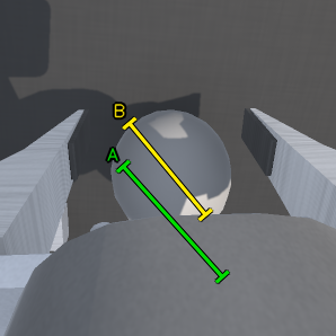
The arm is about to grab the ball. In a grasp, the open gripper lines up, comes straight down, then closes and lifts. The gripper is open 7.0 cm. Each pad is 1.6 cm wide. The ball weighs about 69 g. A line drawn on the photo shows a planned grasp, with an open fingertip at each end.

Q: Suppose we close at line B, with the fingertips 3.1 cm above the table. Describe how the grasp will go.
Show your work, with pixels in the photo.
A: Open fingertips: (129, 123) and (205, 214)
Way in: clear.
The fingers overlap it by 2.9 cm from their tips.
Width at the pads: 6.0 cm
Once gripped, the pads press on it about 10° from head-on.
Weight: about 69 g
Center of mass: (170, 169), 0.1 cm horizontally from the middle of where it's gripped
The pads can hold that.
Answer: It's held firmly, and lifts cleanly.
